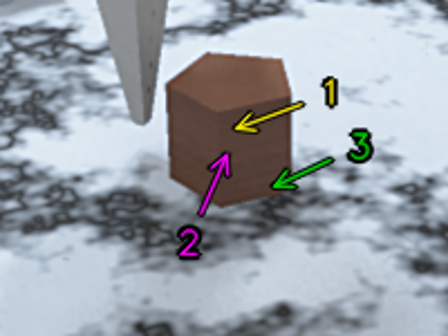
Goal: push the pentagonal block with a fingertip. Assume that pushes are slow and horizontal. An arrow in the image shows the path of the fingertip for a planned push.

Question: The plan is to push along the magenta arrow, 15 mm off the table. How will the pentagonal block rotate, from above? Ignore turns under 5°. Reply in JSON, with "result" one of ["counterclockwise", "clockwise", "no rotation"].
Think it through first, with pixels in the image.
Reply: The push goes from (200, 214) to (226, 155).
In the image, it goes mostly up.
The center of mass is at (233, 127). Projected to the push's height, it's at (234, 137).
The push's line passes through the center of mass.
Pushing up, through the center of mass, slides it with almost no turn.
Answer: {"result": "no rotation"}
